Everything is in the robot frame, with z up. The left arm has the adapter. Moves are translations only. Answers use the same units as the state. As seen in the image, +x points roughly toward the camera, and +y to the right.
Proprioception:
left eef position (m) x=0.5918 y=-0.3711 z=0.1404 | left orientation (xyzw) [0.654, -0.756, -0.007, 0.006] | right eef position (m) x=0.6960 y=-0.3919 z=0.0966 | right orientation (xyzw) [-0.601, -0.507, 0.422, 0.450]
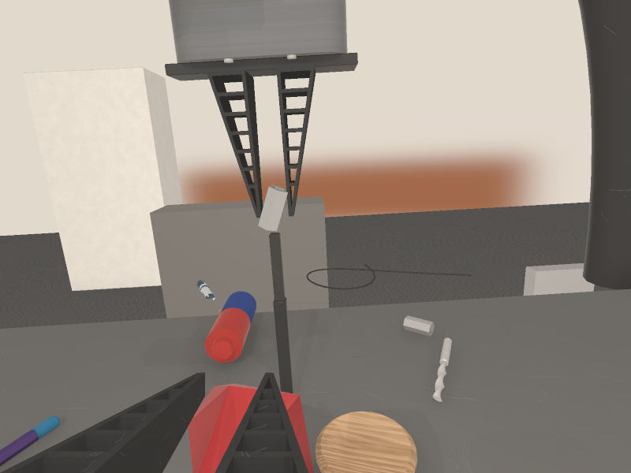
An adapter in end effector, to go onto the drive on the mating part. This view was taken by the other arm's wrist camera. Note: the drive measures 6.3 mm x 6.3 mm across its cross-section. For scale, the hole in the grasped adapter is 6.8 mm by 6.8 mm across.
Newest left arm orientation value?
[0.654, -0.756, -0.007, 0.006]

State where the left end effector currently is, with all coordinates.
x=0.5918 y=-0.3711 z=0.1404

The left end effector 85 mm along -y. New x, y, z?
x=0.5918 y=-0.4561 z=0.1404
